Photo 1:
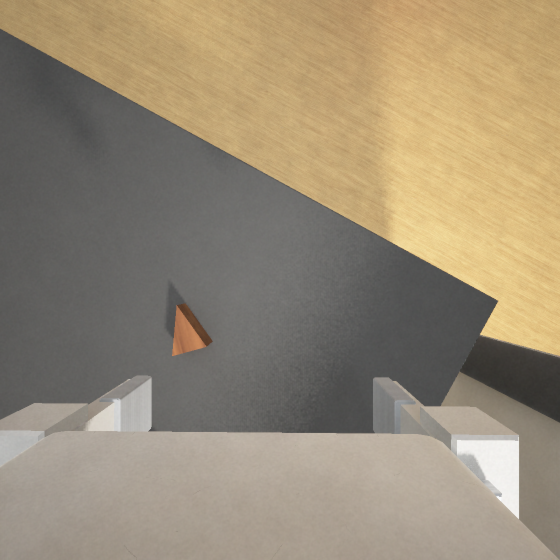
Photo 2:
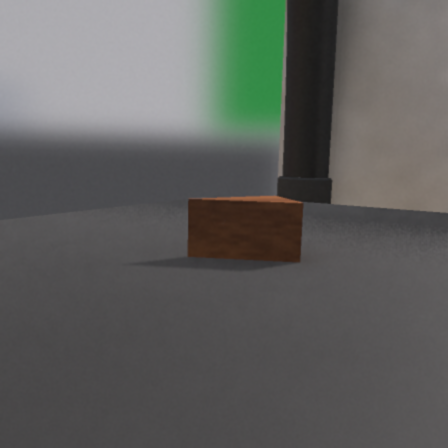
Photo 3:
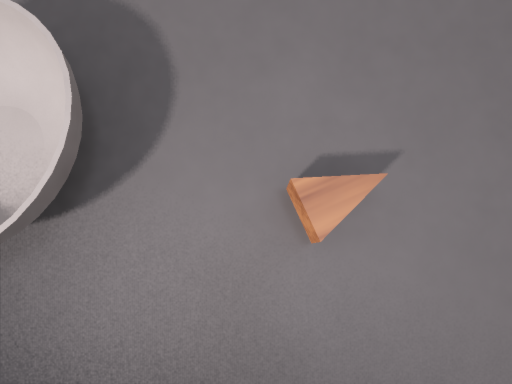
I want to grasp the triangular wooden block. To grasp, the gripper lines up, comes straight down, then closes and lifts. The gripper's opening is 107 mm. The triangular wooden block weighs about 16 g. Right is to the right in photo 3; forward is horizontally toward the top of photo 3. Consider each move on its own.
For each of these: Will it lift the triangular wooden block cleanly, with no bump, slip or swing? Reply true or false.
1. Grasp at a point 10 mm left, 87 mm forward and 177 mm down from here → true
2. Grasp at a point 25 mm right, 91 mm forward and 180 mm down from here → true
